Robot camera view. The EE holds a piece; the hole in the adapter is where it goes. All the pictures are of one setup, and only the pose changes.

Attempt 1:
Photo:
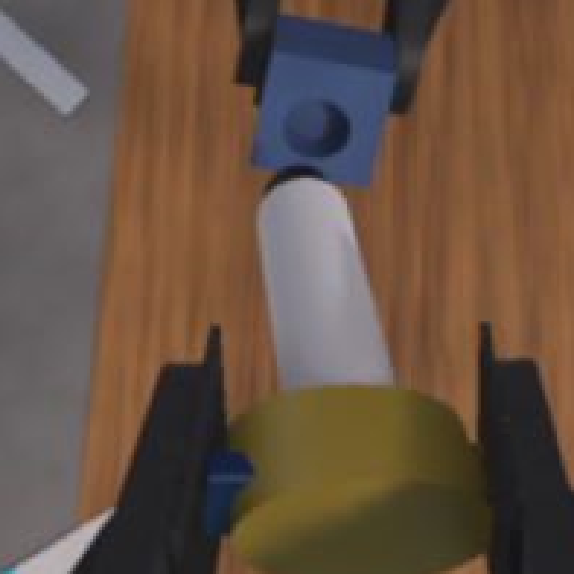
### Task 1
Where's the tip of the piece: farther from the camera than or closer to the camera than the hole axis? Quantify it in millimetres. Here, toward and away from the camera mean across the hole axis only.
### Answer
0.8 mm closer
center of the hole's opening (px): [316, 129]

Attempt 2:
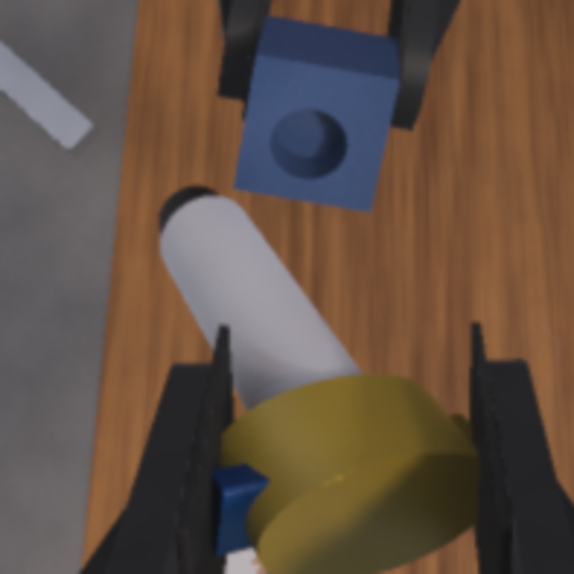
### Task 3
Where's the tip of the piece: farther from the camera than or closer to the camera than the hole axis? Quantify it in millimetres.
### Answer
12.8 mm farther
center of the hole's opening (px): [308, 144]

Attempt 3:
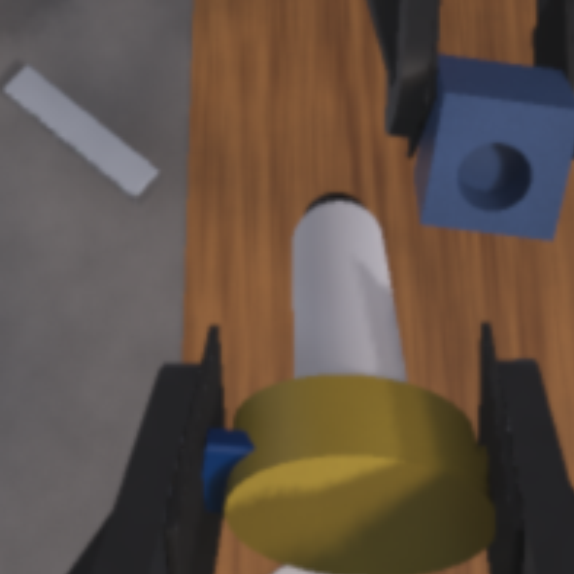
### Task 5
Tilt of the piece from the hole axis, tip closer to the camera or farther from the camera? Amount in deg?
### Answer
2° farther
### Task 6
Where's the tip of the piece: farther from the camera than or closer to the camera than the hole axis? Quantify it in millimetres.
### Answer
2.8 mm farther
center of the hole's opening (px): [494, 177]

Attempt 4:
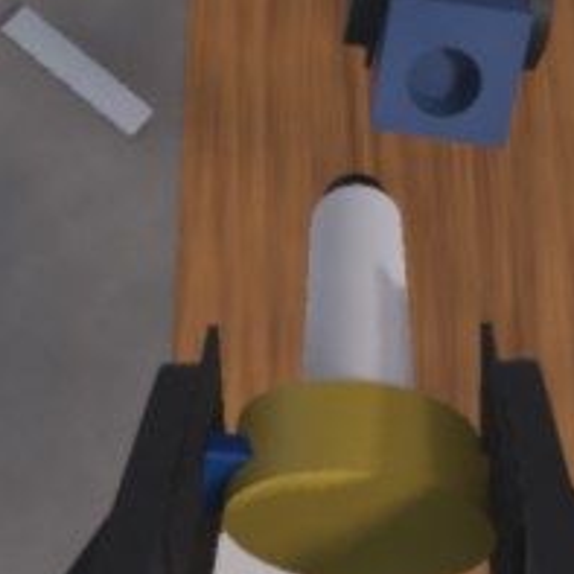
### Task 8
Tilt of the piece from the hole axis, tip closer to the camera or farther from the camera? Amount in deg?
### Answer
0°
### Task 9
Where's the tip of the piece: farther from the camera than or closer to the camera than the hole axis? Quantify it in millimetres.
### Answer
15.8 mm farther
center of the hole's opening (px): [444, 82]

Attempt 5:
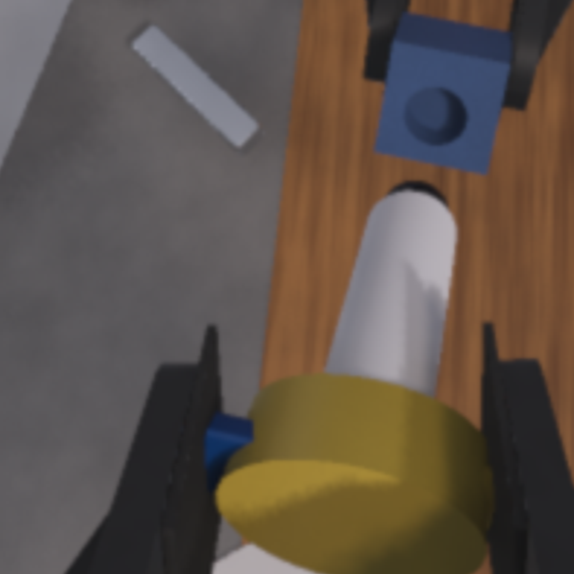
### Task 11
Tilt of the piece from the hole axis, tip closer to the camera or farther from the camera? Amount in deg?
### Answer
0°
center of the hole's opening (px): [435, 116]
